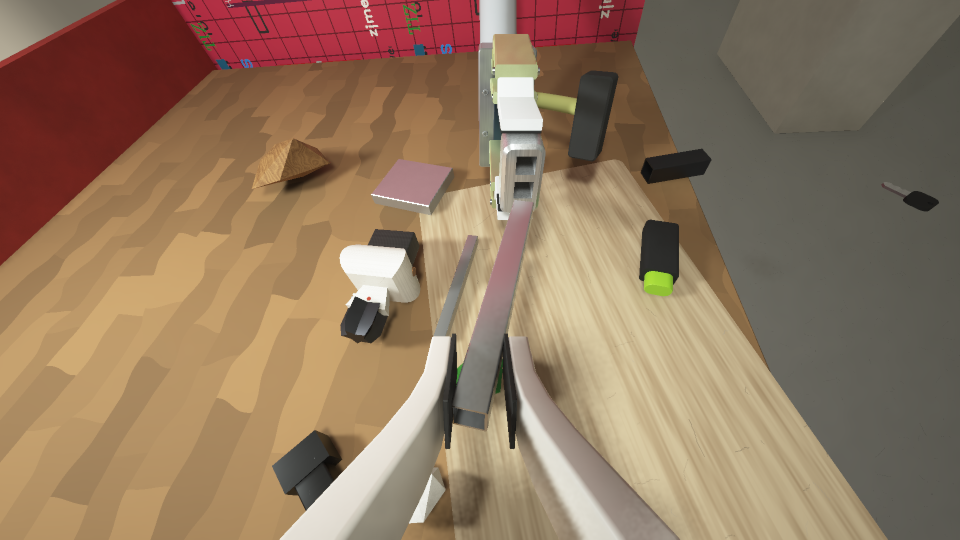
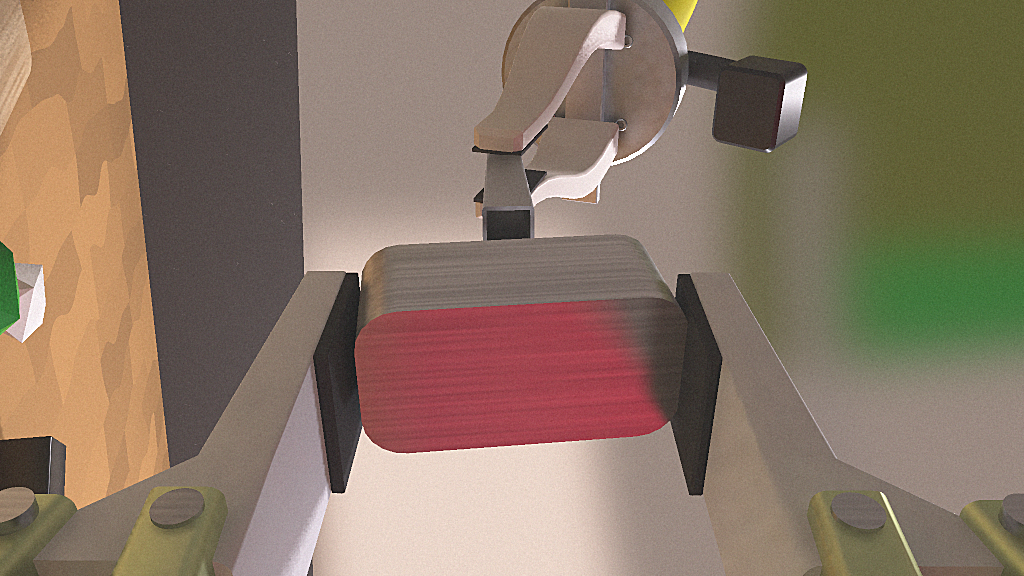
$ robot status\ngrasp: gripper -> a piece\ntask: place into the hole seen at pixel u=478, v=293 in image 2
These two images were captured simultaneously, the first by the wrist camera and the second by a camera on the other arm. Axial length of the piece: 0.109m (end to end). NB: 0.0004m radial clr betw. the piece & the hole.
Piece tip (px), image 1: (523, 210)
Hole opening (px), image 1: (523, 190)
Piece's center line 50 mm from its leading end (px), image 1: (506, 274)
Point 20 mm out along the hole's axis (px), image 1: (526, 211)
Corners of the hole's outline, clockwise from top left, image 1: (514, 182), (533, 182), (531, 198), (513, 198)
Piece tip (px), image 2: (508, 231)
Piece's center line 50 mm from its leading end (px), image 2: (505, 190)
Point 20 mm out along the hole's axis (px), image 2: (469, 239)
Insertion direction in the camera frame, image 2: [0.11, 0.48, -0.87]
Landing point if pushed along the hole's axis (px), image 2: (529, 310)
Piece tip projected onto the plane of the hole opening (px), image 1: (518, 177)

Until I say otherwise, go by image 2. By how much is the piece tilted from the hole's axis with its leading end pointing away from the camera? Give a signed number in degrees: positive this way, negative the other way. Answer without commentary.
-14

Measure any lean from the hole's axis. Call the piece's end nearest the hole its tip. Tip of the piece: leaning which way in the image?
Left

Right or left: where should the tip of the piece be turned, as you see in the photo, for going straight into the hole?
right

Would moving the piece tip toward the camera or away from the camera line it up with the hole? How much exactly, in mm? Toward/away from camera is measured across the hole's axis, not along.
Toward, 5.0 mm

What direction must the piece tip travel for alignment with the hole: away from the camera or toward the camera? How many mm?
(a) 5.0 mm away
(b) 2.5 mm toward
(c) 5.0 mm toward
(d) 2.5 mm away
c

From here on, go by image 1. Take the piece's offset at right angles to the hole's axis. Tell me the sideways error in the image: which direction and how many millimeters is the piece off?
Left, 1.8 mm

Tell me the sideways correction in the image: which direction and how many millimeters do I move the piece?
Right, 1.8 mm
